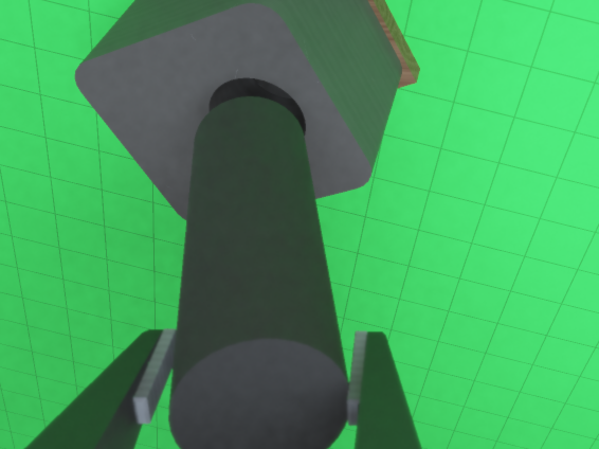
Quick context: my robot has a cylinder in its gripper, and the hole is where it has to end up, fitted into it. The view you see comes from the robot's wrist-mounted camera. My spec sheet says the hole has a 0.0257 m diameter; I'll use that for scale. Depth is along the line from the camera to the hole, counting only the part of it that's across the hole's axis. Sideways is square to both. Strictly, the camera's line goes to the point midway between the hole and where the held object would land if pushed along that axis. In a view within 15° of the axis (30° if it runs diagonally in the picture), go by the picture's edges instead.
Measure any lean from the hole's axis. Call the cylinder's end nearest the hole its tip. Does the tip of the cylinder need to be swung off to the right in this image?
Yes.
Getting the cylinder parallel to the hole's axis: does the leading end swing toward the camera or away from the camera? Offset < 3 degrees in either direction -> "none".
toward
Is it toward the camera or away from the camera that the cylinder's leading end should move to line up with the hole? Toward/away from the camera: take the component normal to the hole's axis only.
away
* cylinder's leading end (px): (250, 146)
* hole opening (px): (257, 119)
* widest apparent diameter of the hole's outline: 101 px
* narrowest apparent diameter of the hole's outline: 74 px
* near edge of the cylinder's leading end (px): (269, 99)
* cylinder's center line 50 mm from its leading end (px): (255, 268)
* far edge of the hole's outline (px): (241, 151)
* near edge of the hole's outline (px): (274, 84)
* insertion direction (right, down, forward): [0.15, -0.61, 0.78]
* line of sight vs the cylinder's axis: 26 degrees
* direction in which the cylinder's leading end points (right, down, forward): [-0.20, -0.42, 0.88]
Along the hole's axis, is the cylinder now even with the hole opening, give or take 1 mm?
no
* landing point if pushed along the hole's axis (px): (275, 95)
